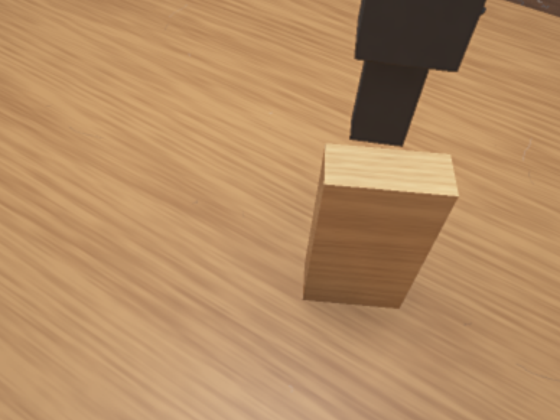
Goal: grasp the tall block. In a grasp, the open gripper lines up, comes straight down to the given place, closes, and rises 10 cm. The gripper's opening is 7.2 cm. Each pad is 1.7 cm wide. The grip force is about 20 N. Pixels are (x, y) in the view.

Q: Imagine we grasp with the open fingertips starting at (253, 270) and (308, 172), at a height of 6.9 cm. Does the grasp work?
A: No.
